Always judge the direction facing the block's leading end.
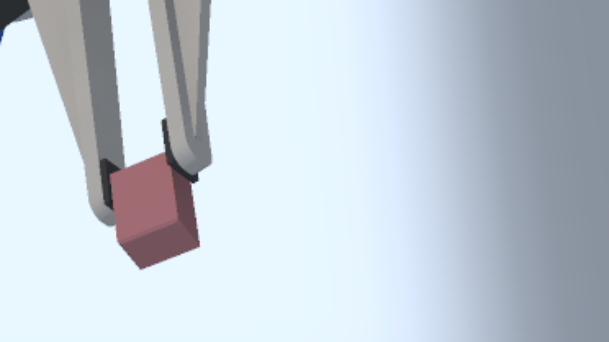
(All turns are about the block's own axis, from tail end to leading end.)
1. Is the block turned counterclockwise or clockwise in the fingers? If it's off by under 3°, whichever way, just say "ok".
Clockwise
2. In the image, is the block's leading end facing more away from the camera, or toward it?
Toward
